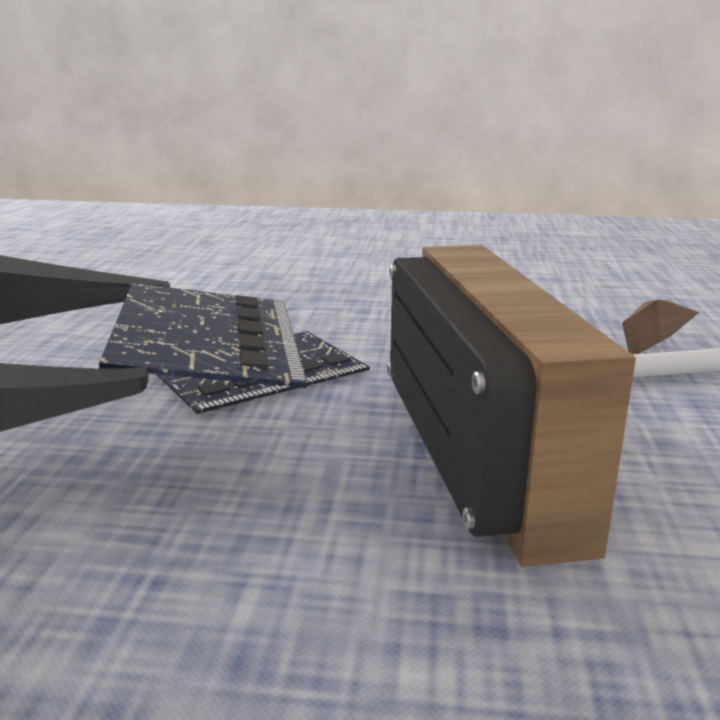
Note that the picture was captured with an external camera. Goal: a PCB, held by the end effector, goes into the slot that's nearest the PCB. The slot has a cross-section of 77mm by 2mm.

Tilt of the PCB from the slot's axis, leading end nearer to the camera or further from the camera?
Further
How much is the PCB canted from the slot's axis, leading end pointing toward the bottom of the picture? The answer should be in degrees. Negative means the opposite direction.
+9
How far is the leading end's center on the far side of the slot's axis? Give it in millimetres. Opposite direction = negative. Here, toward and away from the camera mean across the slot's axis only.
0
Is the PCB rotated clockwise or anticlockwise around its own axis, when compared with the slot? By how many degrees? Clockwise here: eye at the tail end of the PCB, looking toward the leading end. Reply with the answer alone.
1° anticlockwise
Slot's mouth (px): (419, 327)
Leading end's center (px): (293, 338)
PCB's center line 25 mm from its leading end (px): (212, 329)
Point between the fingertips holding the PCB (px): (160, 326)
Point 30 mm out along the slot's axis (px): (326, 332)
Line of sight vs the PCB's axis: 82°
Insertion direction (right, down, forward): [0.99, -0.06, 0.15]
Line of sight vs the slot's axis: 76°
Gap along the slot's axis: 40 mm
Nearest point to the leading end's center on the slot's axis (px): (293, 334)
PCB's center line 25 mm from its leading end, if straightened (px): (212, 342)
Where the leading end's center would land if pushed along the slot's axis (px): (420, 331)
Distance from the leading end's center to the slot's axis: 1 mm
